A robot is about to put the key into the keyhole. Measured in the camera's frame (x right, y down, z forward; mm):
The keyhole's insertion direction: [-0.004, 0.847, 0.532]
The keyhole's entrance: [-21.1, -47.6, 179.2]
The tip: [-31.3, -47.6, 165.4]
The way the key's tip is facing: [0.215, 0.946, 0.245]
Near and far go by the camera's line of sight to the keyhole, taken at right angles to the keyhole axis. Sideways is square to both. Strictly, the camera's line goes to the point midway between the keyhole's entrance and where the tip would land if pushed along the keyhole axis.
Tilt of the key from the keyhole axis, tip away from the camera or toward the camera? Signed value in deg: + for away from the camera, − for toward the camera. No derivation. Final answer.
-19

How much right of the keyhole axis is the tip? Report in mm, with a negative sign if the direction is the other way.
-11.8

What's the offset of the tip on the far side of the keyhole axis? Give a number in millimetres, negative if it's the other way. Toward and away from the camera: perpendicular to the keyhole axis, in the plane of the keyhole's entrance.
-10.0

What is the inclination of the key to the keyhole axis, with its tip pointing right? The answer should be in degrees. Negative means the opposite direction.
+10
